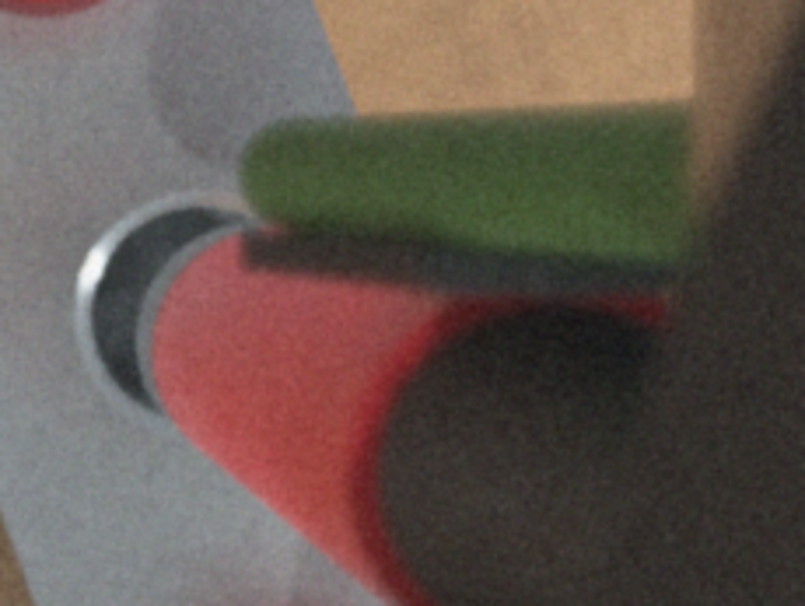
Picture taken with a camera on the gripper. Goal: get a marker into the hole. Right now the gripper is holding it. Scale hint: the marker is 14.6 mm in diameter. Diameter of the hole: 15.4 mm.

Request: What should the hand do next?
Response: It's lined up and straight, so slide it straight in.

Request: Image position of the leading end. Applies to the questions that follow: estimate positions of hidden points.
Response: (257, 341)

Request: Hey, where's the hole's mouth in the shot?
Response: (205, 316)

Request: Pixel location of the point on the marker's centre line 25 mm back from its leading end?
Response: (325, 371)

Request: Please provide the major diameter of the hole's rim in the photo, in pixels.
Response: 227

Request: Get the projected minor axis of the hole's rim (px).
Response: 218

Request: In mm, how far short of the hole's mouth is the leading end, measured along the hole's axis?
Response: Hard to tell from nearly end-on: probably 13 to 35 mm. A side view would help.

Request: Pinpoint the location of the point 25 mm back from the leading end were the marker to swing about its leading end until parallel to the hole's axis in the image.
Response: (324, 369)

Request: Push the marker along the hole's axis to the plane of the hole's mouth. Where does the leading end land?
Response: (208, 319)
